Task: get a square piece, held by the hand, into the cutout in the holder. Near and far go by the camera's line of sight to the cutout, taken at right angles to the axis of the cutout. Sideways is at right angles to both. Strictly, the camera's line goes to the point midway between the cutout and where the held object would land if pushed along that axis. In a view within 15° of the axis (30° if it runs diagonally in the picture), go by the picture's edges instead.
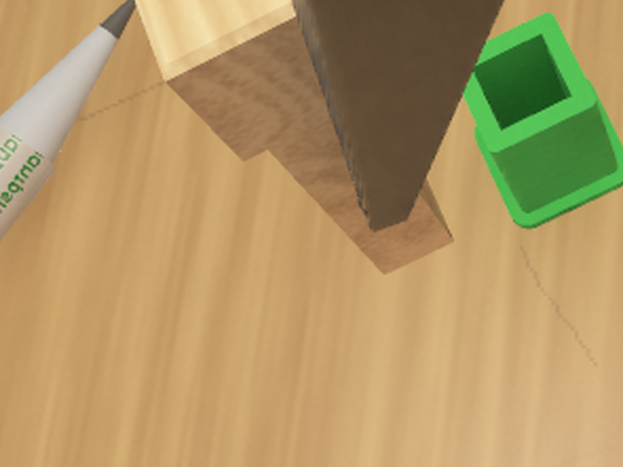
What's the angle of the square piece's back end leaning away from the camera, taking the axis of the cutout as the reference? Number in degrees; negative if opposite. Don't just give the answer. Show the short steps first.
Tip at (405, 226)
50 mm back along its center line: (285, 74)
If it were straight, that would be at (285, 74)
The difference has a component of 0.0 px farther from the camera
At about 7.86 px/mm, that's 0.0 / 7.86 = 0.0 mm
Its back end leans asin(0.0 / 50) = 0° that way
=> 0

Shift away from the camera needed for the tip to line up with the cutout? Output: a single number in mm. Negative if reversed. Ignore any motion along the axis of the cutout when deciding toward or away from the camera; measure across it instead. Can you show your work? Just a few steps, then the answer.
Tip at (405, 226), cutout at (521, 81)
Gap along the axis ≈ 1.2 mm
Pushed straight in, it lands at (407, 229)
Its miss has a component of 68.2 px closer to the camera
Scale that way ≈ 6.28 px/mm
Offset = 68.2 / 6.28 = 10.9 mm
=> 10.9

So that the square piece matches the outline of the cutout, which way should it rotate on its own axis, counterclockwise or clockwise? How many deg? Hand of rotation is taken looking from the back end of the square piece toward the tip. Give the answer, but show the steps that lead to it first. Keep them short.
Across its tip, its midline runs from (371, 243) to (440, 209)
Matched to the cutout, that would run from (371, 243) to (440, 209)
So it's rolled about 0°
=> 0 degrees

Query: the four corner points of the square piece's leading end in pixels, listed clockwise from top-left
(357, 210), (426, 177), (454, 242), (384, 275)

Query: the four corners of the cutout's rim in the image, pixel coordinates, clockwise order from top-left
(471, 67), (541, 33), (572, 95), (500, 130)
